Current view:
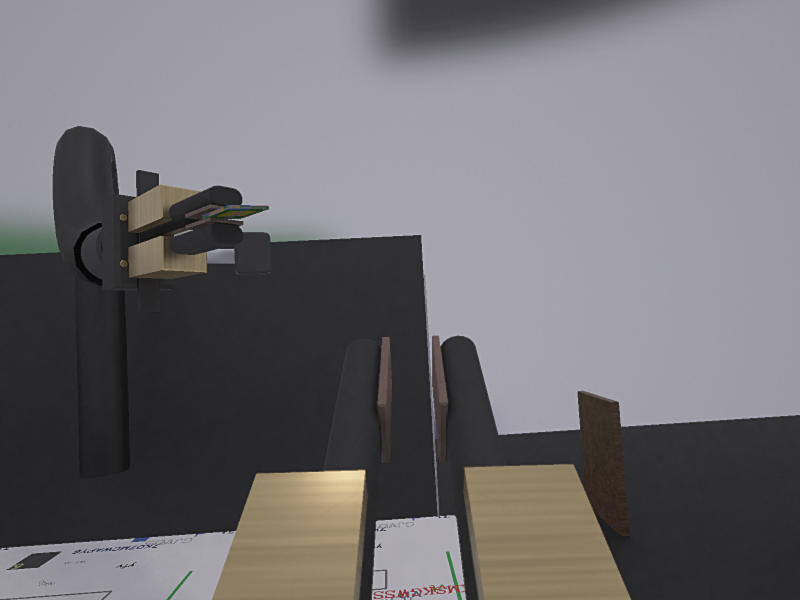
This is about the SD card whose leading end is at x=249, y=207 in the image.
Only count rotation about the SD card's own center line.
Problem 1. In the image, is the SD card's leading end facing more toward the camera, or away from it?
Toward
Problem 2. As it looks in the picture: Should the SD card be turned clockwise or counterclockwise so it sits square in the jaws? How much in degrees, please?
Clockwise, 8.1°
